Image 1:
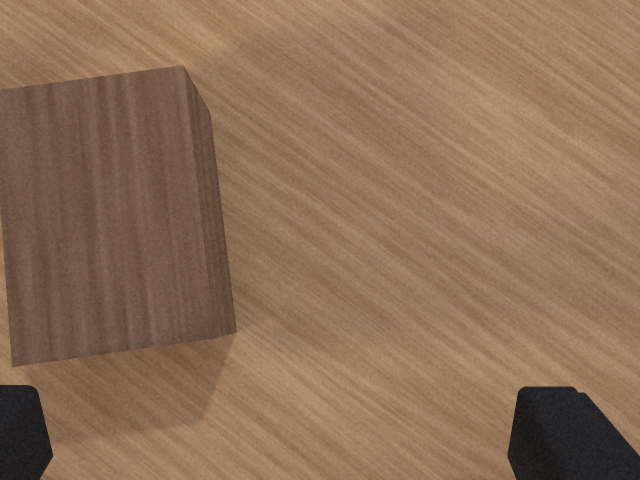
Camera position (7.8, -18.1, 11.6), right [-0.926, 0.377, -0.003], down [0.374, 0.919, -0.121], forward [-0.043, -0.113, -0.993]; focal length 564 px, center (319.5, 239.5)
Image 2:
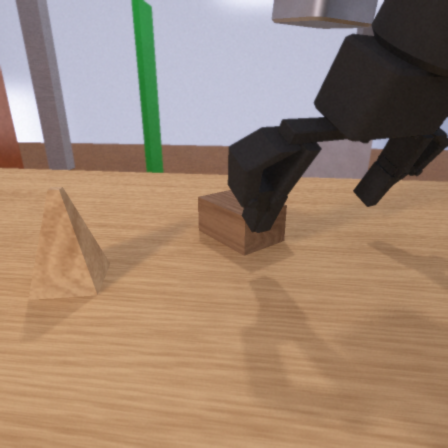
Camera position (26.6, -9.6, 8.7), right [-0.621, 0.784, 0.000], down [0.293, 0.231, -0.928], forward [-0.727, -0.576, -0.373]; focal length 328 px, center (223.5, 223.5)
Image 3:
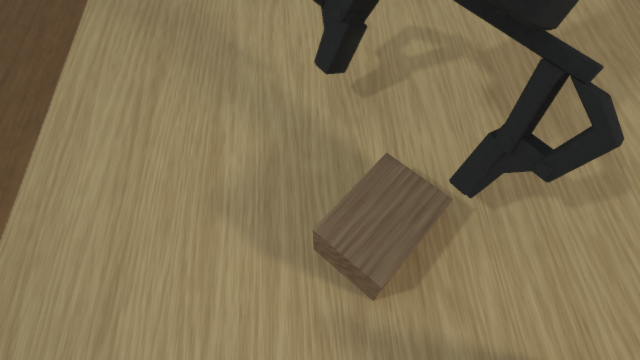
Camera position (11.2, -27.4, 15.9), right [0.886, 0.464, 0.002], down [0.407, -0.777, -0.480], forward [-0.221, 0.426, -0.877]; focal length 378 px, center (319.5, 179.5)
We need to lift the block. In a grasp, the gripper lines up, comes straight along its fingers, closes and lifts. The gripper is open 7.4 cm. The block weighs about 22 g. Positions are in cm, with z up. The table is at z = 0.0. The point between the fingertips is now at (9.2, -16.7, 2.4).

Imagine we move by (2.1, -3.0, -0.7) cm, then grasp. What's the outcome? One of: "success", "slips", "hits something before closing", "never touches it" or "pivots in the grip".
success

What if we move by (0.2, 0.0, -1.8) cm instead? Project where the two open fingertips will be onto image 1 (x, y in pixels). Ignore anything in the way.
(84, 406) and (471, 407)
